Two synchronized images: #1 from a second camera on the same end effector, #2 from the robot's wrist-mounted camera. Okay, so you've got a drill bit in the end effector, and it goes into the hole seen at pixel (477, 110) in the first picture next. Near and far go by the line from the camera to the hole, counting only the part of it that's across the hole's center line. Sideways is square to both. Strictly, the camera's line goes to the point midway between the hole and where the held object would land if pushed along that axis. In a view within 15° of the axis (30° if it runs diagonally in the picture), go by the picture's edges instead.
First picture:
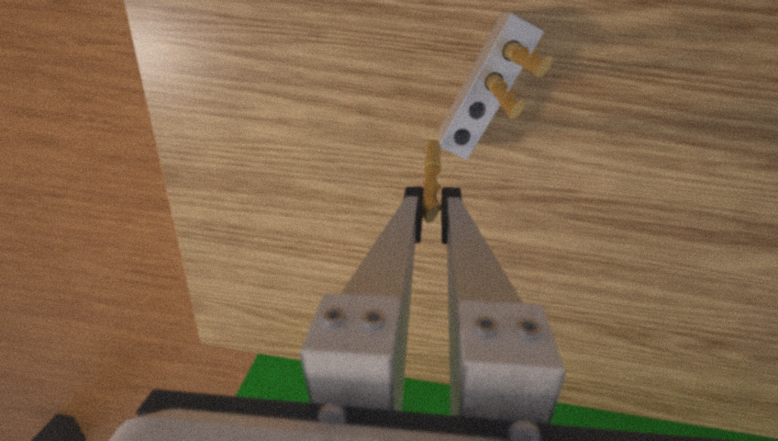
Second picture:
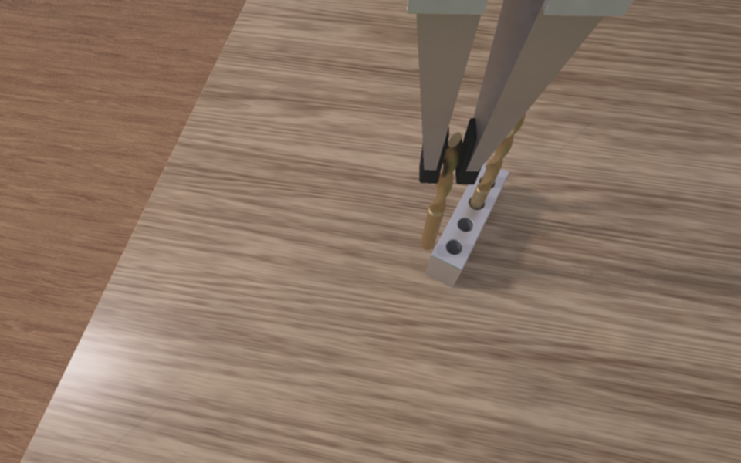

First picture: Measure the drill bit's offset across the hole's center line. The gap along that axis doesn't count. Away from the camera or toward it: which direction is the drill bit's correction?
Toward the camera.
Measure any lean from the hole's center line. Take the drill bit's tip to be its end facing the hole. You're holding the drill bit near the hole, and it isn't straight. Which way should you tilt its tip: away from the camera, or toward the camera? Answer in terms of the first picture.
toward
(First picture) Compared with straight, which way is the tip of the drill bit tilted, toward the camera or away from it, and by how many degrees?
Away from the camera, 1.8°
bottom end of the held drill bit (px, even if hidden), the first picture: [433, 145]
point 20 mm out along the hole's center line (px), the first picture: [480, 118]
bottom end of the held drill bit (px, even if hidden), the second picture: [427, 244]
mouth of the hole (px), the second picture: [465, 224]
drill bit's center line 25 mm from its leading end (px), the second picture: [431, 226]
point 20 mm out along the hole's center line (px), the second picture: [471, 210]
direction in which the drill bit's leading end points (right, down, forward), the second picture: [0.02, 0.45, 0.89]
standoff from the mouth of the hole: 10 mm
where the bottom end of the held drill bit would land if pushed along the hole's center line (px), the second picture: [425, 250]
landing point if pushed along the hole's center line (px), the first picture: [433, 141]
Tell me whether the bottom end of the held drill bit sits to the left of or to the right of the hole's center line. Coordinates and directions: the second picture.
left
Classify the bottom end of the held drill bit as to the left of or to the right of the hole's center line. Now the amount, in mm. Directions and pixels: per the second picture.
left, 19 mm
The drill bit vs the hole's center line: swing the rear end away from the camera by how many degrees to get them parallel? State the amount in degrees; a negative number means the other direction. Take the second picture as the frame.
-1.9
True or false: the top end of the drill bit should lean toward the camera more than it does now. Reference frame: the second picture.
True
